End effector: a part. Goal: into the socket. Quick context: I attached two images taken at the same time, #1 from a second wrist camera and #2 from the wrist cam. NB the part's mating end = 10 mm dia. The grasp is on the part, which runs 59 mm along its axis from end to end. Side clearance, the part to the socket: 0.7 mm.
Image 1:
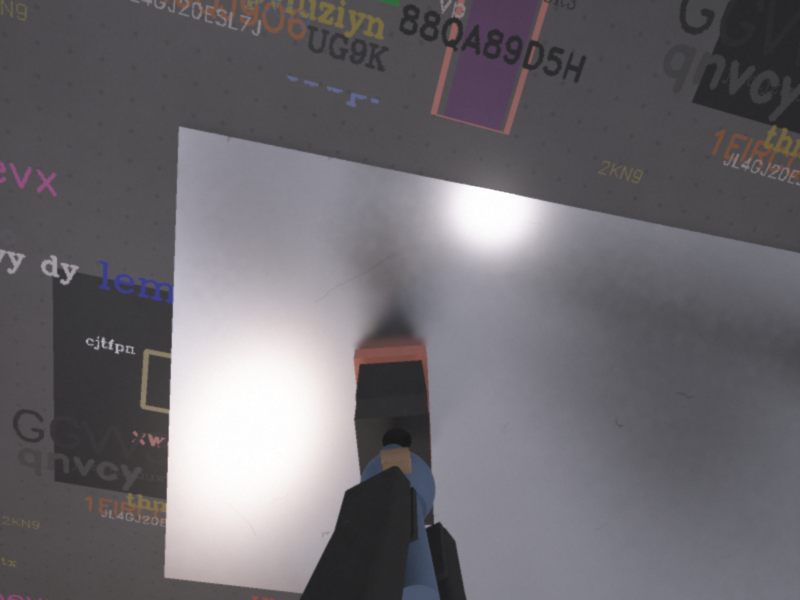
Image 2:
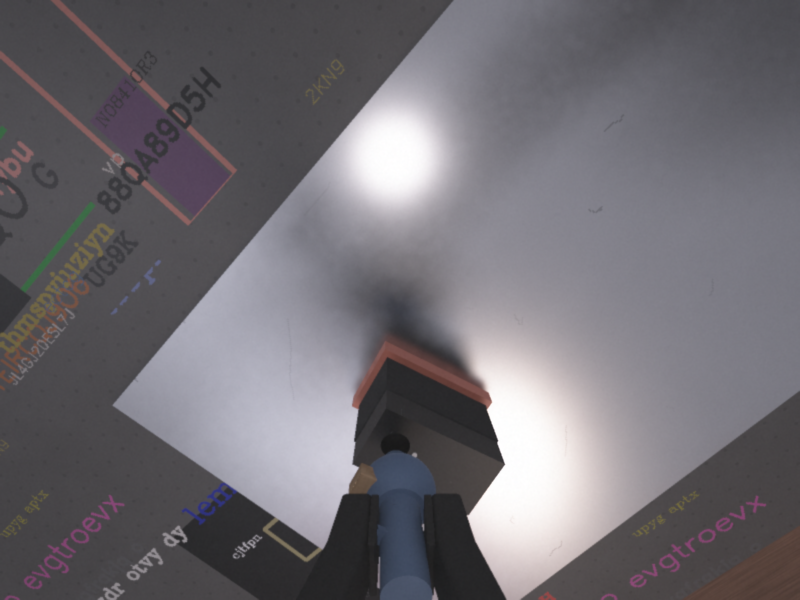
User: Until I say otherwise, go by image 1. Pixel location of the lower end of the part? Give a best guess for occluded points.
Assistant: (392, 454)

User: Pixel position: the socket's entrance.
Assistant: (396, 440)

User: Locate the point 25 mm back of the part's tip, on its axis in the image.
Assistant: (399, 504)

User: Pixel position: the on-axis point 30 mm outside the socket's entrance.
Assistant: (398, 498)

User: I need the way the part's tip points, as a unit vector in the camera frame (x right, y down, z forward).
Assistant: [-0.11, -0.33, 0.94]

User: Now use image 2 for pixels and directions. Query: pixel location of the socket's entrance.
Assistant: (395, 445)

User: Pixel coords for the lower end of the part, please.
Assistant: (395, 461)

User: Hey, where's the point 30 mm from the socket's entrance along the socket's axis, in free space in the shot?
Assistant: (395, 502)

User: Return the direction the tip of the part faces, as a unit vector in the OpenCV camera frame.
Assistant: [-0.06, -0.24, 0.97]

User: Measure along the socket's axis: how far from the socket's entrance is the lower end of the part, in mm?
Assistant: 7 mm

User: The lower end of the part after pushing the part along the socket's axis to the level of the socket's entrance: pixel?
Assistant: (395, 450)

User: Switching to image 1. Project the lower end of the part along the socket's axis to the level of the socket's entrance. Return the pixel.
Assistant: (392, 443)

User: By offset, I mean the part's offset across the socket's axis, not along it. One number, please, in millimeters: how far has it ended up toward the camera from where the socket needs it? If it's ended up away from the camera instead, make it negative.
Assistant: -1 mm

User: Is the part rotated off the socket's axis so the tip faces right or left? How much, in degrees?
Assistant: 5 degrees left

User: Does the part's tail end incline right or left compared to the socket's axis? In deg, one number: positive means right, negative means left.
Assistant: +5
